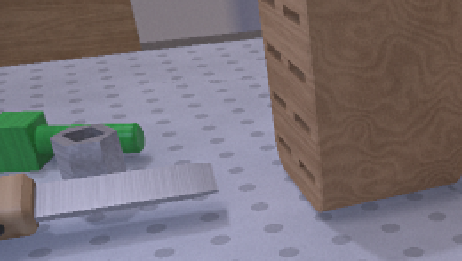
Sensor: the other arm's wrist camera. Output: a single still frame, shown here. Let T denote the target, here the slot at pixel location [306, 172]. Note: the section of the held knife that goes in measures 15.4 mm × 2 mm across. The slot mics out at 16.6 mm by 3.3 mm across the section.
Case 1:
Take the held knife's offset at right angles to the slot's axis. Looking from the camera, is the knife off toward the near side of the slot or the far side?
Far side

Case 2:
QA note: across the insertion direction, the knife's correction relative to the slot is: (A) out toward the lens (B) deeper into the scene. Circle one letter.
A

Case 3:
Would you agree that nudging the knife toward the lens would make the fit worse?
No

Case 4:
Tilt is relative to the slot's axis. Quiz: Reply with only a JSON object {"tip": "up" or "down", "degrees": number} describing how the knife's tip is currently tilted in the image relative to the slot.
{"tip": "down", "degrees": 2}

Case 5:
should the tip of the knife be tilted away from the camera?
yes

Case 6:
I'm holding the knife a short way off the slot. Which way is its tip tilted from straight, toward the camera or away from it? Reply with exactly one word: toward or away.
toward

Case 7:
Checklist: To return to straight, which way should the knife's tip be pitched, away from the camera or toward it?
The tip should be pitched 5° away from the camera.

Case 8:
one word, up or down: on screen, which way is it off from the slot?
up

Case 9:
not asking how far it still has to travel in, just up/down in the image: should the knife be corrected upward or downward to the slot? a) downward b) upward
a

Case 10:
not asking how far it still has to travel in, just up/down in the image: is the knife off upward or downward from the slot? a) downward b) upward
b
